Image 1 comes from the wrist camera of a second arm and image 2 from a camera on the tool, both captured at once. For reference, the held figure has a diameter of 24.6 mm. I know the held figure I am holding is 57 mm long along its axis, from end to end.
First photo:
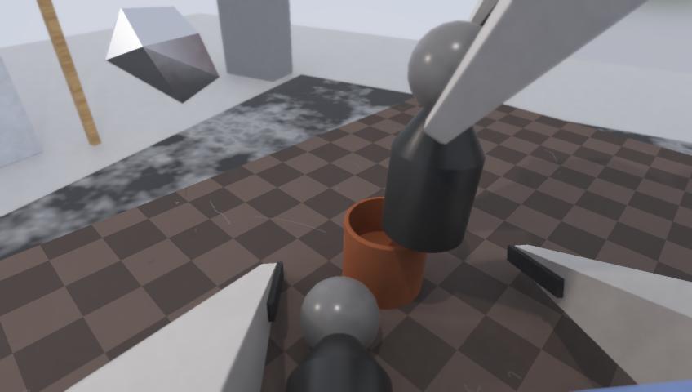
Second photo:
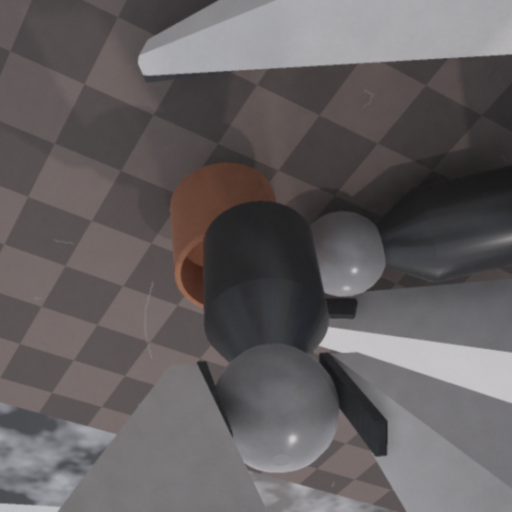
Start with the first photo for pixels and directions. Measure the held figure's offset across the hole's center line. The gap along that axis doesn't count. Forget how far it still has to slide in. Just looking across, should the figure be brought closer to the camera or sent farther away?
farther away
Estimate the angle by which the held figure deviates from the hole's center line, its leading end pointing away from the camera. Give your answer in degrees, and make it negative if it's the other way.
-4
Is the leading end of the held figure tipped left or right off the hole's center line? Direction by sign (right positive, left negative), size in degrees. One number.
-2
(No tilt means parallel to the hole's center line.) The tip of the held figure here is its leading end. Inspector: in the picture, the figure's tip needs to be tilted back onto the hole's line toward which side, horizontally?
Right
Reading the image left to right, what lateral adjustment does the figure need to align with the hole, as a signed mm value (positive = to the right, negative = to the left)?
-10.5 mm
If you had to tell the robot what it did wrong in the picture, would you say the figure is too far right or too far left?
I'd say it's too far right.
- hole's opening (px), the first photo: (388, 220)
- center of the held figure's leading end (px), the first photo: (421, 228)
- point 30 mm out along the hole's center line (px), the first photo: (397, 132)
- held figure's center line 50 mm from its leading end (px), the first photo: (457, 52)
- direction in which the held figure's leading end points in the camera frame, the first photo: [-0.07, 0.86, 0.50]
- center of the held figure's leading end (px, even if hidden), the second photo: (257, 244)
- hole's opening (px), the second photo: (233, 272)
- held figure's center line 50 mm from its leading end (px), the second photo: (277, 426)
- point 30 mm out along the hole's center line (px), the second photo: (249, 370)
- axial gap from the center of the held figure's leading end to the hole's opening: 2.7 mm
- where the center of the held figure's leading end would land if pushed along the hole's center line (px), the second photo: (256, 236)
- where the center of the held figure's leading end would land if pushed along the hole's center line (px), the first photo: (420, 235)
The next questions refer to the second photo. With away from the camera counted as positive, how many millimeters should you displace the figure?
9.6 mm
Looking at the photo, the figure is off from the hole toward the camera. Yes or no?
Yes
